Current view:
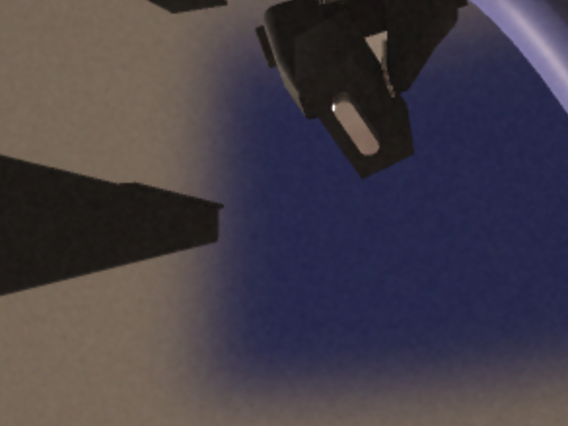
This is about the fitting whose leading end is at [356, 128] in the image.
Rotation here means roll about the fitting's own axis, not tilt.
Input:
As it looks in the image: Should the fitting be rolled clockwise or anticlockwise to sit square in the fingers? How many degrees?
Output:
Clockwise, 12°
